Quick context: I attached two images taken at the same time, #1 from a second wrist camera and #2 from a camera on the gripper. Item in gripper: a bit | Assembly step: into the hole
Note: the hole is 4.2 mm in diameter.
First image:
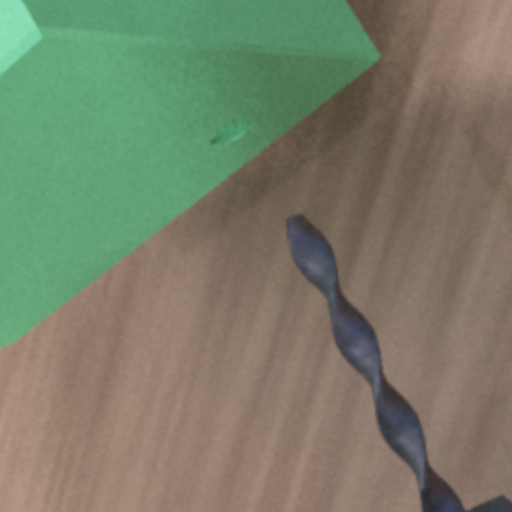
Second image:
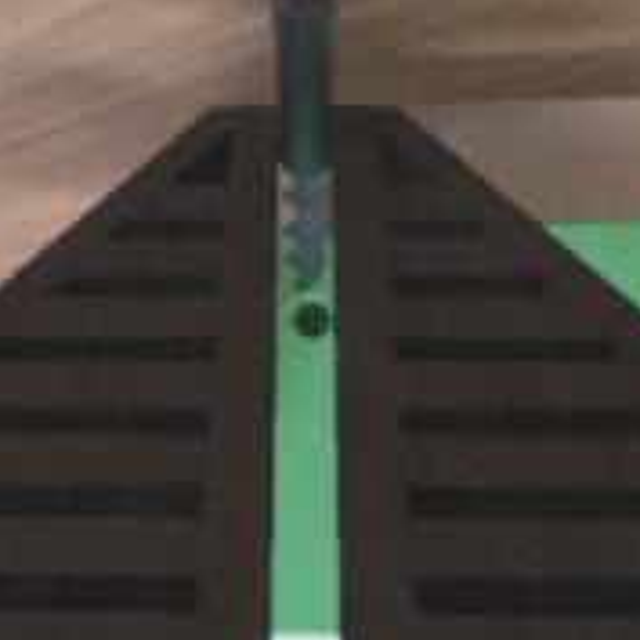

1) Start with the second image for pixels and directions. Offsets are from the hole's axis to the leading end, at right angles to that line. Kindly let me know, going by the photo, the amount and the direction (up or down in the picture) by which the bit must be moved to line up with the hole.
Down, 2.0 mm
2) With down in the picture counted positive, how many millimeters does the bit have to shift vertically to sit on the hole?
2.0 mm
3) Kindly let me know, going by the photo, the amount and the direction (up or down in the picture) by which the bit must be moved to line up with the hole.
Down, 2.0 mm
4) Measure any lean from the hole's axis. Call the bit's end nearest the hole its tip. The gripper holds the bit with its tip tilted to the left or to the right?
The tip is tilted to the left.
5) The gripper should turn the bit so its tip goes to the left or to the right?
So the tip goes to the right.
